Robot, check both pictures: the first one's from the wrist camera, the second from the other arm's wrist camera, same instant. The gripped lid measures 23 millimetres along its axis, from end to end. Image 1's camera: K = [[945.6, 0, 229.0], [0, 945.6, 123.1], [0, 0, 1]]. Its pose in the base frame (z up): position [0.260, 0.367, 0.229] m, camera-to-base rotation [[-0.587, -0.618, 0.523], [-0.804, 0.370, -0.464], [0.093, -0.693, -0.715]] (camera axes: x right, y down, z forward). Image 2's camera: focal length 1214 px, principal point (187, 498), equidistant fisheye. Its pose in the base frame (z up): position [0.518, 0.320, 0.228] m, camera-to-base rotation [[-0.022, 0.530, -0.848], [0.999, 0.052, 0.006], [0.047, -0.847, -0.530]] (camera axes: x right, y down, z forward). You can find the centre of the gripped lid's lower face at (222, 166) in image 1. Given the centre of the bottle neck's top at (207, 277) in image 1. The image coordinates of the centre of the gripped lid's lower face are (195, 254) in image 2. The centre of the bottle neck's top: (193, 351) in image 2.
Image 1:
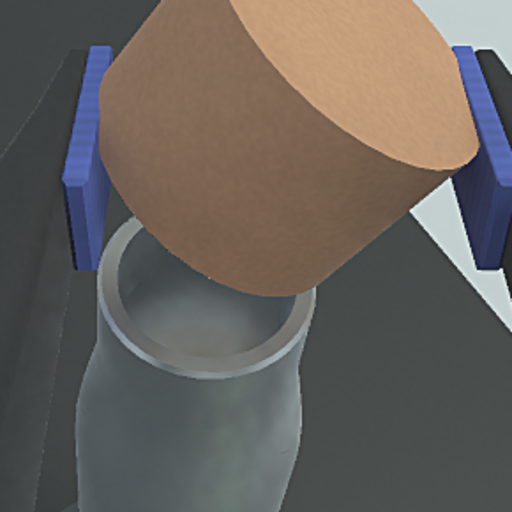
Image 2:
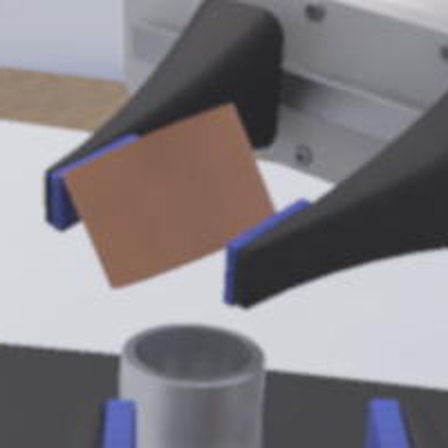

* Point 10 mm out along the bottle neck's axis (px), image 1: (214, 227)
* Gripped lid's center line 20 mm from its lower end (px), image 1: (338, 48)
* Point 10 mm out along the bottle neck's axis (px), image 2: (196, 302)
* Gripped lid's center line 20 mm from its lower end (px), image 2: (152, 152)
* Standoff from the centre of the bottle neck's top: 19.7 mm
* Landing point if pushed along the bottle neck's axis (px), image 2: (190, 353)
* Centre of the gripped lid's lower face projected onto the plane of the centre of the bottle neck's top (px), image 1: (208, 270)

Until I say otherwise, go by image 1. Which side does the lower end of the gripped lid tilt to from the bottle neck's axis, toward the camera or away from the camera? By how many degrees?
Toward, 6°

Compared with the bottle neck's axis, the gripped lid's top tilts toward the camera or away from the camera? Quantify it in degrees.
Away, 6°

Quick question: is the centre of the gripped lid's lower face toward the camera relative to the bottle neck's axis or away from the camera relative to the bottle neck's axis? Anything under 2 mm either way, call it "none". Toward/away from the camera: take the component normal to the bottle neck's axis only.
none

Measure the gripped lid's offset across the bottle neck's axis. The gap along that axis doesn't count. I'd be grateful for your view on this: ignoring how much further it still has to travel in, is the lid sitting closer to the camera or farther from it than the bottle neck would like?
farther

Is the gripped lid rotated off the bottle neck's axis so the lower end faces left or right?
Left
